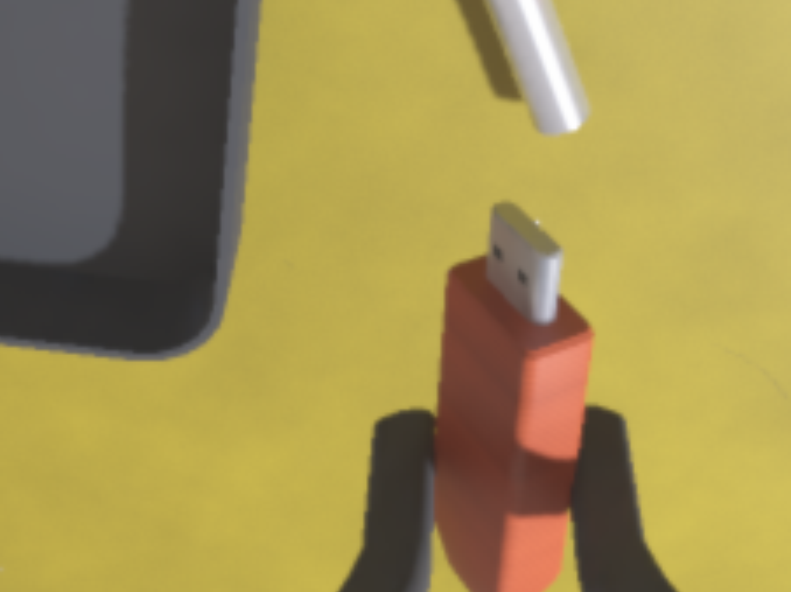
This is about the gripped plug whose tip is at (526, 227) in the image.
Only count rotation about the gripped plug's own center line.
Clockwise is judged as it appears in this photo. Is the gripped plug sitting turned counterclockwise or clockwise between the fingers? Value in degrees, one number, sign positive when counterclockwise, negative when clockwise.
31
